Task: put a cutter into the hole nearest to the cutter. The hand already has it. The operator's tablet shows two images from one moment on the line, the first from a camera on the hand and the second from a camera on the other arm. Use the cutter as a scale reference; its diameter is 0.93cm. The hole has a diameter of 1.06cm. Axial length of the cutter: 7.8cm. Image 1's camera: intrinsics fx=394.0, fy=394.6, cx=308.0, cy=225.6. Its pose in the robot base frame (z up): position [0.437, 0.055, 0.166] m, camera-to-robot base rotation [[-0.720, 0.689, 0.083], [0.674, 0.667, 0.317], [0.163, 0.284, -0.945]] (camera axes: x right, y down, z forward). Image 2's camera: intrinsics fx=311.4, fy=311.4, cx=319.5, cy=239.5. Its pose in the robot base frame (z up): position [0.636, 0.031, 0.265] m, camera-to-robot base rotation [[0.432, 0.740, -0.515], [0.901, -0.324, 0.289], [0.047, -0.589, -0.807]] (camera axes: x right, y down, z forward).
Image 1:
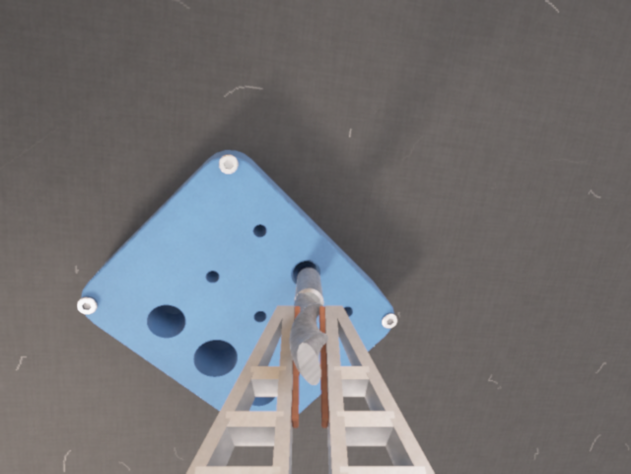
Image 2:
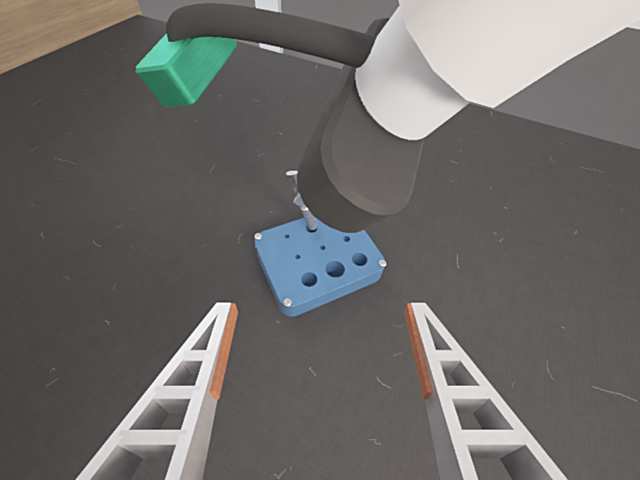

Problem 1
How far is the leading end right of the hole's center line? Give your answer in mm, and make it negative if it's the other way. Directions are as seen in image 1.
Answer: +0.3
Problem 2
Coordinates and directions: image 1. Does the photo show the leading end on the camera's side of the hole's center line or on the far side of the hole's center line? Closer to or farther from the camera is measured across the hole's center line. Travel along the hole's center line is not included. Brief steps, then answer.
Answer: Image 1: leading end at [308, 278], hole at [305, 273]
Image 2: leading end at [313, 226], hole at [311, 228]
Let g be the gap along the axis, d the offset away from image 1's camera, and s the offset to the right in image 1
s ≈ 0.3 mm
In image 1 it looks 2.4 mm out along the axis: 0.42 g + 0.91 d = 2.4
In image 2 it looks 1.6 mm out along the axis: 0.62 g + 0.04 d + 0.78 s = 1.6
Solving: g = 2.1 mm, d = 1.7 mm
So: Far side
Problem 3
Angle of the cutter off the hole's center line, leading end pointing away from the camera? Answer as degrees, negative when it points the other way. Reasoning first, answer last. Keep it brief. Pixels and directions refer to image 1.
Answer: Leading end at [308, 278]
50 mm back along its center line: [308, 319]
If it were straight, that would be at [337, 352]
The difference has a component of 37.7 px towards the camera
At about 3.1 px/mm, that's 37.7 / 3.1 = 12.2 mm
Its back end leans asin(12.2 / 50) = 14° that way, so its leading end points away from the camera
So: +14
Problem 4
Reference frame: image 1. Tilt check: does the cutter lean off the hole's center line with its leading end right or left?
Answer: Right
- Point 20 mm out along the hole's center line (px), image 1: [314, 296]
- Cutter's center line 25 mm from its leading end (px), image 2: [307, 212]
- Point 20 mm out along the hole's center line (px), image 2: [311, 214]
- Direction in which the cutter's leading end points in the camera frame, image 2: [0.19, 0.50, 0.84]
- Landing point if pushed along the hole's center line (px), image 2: [313, 227]
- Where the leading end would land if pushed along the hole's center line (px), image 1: [308, 276]
